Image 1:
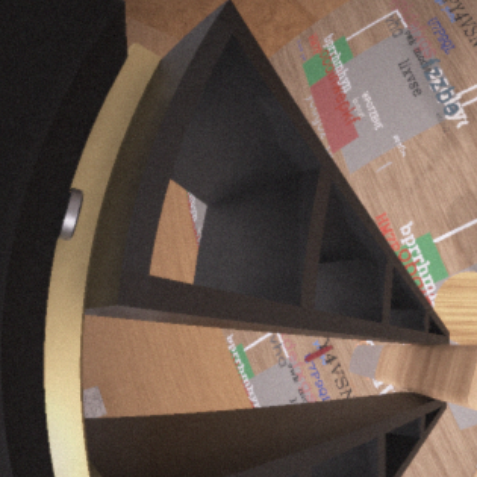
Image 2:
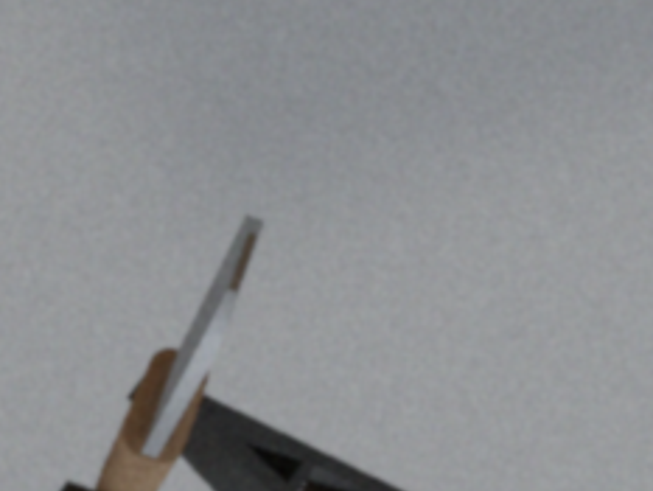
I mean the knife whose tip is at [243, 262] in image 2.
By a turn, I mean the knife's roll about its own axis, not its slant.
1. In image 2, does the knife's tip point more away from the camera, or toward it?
Toward

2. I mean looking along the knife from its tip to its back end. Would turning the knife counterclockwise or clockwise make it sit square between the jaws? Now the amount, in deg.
14.5 degrees clockwise

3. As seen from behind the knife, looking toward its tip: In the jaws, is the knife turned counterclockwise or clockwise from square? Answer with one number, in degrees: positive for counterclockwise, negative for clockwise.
-14.5
